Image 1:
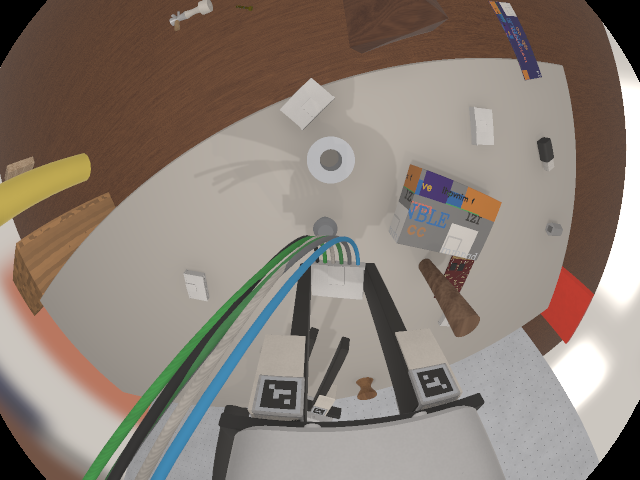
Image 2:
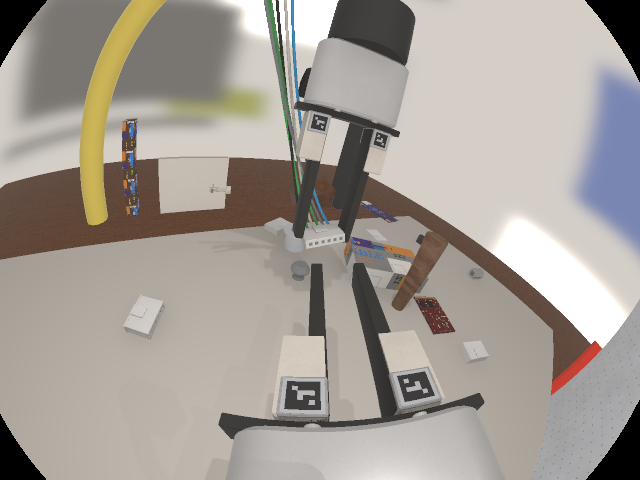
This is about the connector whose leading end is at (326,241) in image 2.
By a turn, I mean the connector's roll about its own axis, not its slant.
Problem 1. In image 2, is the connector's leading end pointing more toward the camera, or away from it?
toward
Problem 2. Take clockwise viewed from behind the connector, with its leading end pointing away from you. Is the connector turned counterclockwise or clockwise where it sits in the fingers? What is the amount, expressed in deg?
clockwise, 16°
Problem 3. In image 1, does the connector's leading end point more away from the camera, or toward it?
away
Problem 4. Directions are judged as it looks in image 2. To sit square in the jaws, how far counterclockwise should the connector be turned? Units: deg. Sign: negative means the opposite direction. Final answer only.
-16
